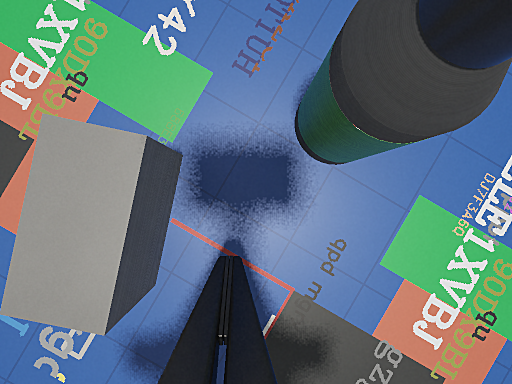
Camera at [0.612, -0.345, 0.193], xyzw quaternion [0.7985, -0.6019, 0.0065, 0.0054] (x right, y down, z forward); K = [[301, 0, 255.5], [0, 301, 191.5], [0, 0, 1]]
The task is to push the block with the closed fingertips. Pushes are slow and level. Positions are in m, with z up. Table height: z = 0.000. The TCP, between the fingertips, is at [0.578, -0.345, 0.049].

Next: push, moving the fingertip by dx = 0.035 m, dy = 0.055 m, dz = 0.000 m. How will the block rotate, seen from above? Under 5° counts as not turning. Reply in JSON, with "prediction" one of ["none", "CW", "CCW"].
{"prediction": "CCW"}
